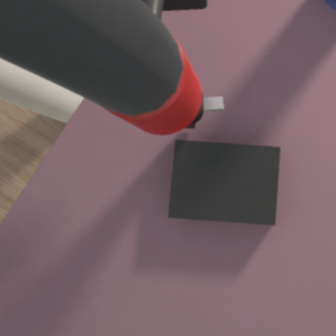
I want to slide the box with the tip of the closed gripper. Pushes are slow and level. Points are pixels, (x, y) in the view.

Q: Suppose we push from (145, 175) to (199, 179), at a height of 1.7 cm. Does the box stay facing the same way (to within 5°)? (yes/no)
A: yes
